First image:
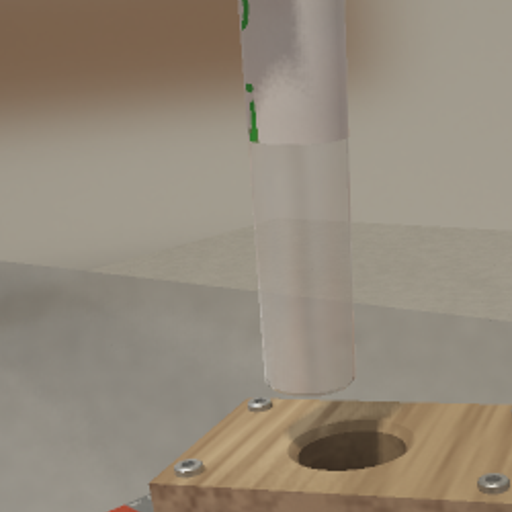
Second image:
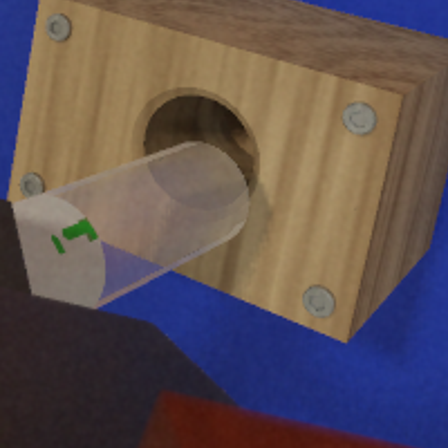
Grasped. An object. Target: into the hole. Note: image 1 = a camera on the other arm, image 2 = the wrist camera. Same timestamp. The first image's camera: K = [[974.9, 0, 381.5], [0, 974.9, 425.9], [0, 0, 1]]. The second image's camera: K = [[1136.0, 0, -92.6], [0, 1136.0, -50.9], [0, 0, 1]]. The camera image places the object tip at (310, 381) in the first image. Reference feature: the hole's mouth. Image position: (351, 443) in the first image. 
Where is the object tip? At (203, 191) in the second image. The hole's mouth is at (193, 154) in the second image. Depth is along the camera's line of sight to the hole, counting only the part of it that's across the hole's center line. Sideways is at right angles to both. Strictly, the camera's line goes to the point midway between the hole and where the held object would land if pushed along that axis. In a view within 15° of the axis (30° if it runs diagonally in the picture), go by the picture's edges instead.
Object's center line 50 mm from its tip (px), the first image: (296, 104)
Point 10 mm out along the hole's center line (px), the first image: (345, 394)
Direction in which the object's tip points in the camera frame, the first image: [0.02, 0.92, 0.40]
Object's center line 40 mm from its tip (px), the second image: (70, 249)
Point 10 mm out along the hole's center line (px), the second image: (169, 166)
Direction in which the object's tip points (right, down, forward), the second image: [0.66, -0.04, 0.75]
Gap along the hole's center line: 12.0 mm
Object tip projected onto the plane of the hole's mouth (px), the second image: (230, 175)
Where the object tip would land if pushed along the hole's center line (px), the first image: (317, 439)
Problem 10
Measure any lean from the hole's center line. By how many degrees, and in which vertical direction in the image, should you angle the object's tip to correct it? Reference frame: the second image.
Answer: 4° up
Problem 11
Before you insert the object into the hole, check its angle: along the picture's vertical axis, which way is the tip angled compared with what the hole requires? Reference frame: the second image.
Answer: Down
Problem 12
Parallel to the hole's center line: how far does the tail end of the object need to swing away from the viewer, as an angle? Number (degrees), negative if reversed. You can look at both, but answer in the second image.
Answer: -3
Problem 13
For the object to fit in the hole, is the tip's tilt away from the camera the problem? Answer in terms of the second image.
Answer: No
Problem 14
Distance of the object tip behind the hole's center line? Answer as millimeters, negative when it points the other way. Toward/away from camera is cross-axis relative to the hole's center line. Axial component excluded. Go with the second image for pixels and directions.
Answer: -4.2
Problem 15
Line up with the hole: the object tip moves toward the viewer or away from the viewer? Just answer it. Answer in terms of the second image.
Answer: Away
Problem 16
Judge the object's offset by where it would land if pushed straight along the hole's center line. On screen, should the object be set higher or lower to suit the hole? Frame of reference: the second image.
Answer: higher
